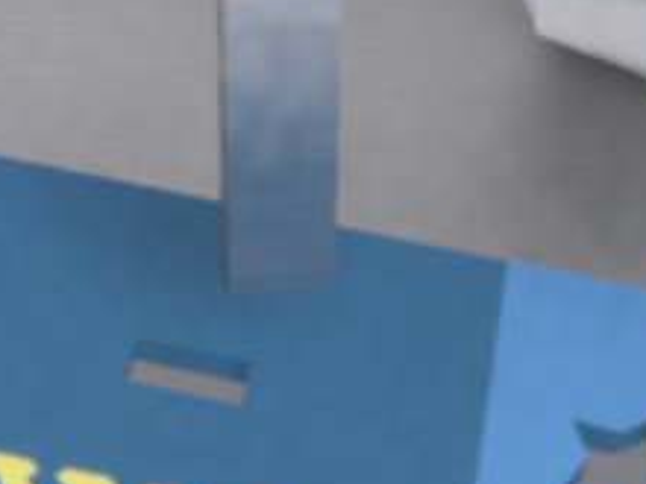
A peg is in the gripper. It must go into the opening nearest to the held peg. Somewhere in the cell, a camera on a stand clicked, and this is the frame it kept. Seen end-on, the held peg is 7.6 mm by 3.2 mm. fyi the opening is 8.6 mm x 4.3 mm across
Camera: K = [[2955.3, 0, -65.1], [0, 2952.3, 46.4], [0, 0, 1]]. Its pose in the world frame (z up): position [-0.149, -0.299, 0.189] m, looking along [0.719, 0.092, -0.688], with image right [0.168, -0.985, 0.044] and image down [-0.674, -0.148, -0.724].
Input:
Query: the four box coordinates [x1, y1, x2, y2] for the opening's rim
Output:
[126, 337, 250, 404]
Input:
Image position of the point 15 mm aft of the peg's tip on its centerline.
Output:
(278, 119)
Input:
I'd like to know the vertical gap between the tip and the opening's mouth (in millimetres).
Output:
12.8 mm
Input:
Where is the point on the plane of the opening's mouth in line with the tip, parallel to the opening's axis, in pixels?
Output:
(256, 389)
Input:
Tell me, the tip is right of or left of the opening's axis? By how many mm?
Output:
right, 5.2 mm
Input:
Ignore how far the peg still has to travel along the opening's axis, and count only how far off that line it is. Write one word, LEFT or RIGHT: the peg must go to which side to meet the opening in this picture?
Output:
LEFT
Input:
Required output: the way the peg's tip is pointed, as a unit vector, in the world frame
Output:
[-0.01, -0.12, -0.99]
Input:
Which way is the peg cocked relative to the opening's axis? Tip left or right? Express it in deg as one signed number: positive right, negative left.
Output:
7.1
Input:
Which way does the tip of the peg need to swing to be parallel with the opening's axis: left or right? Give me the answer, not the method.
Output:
left
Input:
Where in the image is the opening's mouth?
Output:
(188, 370)
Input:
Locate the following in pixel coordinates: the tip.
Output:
(278, 273)
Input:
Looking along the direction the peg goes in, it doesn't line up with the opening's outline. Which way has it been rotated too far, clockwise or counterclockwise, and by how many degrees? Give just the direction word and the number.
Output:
counterclockwise 18.4
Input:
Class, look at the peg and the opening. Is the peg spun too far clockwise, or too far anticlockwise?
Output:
anticlockwise
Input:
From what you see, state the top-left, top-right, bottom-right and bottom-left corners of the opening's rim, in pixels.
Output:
(137, 337), (250, 361), (241, 404), (126, 379)
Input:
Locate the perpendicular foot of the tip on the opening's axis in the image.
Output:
(207, 254)
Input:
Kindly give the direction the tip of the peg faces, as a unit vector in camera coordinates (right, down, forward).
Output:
[0.08, 0.75, 0.66]
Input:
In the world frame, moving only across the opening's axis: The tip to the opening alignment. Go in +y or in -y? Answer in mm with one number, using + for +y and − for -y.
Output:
5.2
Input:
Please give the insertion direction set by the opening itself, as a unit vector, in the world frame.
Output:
[0.00, 0.00, -1.00]
